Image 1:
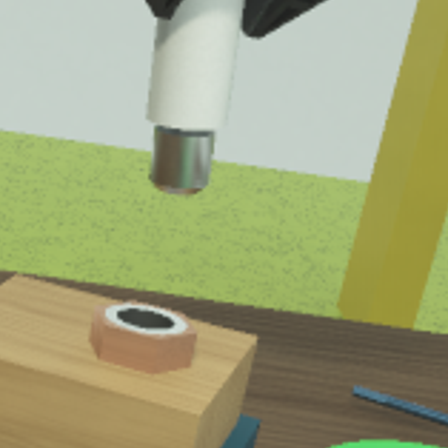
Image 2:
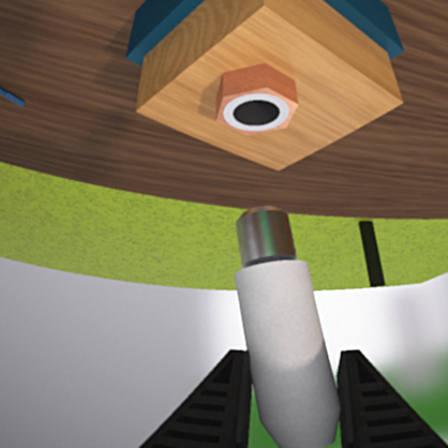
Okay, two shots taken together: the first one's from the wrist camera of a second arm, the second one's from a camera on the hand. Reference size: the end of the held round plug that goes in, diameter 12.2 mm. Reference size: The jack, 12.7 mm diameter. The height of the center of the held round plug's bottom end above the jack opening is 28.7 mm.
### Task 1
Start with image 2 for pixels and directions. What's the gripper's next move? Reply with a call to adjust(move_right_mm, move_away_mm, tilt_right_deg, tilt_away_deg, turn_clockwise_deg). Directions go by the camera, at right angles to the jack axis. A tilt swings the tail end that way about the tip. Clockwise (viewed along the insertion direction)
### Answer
adjust(0.6, 1.2, -5, 0, 0)

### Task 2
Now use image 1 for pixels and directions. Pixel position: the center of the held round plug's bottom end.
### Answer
[177, 189]

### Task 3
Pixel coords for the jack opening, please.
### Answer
[145, 319]

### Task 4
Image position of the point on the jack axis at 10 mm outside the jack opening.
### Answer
[154, 274]

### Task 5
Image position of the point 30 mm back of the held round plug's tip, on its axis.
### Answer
[196, 37]

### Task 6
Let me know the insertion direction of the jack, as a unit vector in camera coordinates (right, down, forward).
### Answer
[-0.12, 0.90, 0.41]

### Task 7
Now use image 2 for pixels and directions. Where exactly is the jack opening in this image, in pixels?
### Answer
[256, 113]

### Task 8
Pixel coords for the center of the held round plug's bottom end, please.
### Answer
[260, 213]

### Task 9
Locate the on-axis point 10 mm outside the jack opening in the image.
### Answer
[258, 145]

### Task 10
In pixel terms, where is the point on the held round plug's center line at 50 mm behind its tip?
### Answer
[304, 430]

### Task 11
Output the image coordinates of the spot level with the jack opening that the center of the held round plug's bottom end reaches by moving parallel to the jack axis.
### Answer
[253, 110]

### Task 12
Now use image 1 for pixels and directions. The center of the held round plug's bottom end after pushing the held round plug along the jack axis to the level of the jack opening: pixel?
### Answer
[151, 321]
